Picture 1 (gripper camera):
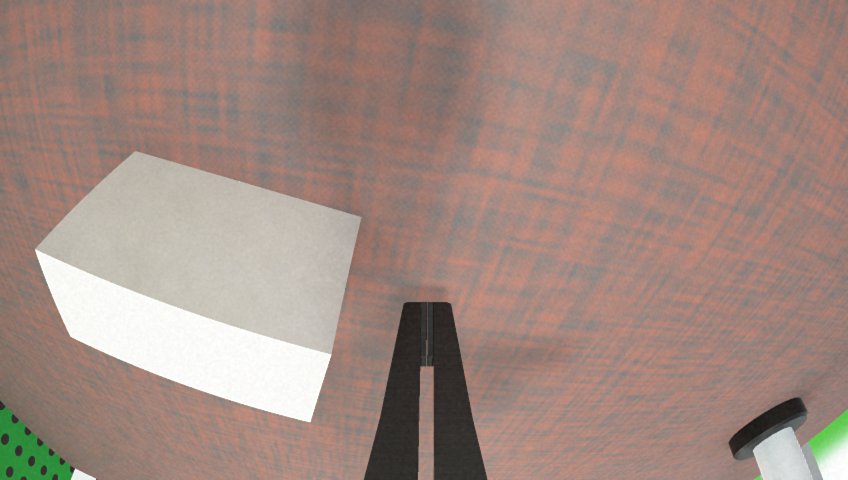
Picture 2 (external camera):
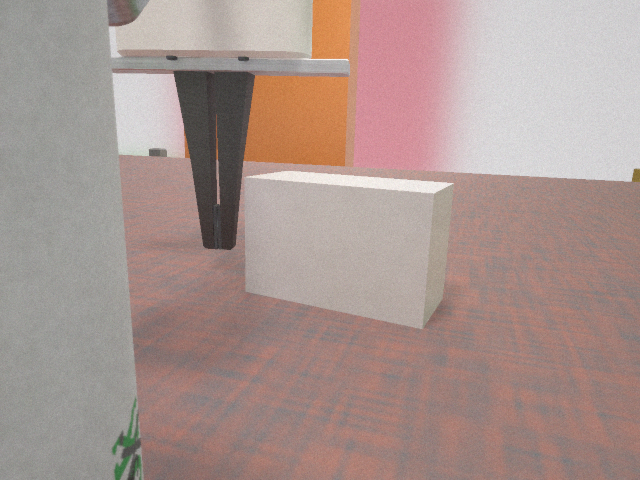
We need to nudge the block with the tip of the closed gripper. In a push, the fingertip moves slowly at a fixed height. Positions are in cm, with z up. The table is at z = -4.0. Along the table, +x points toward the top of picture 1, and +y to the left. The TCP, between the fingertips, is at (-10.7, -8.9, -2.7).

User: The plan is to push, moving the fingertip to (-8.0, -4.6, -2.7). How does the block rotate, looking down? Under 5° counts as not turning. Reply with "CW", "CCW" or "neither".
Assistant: CCW
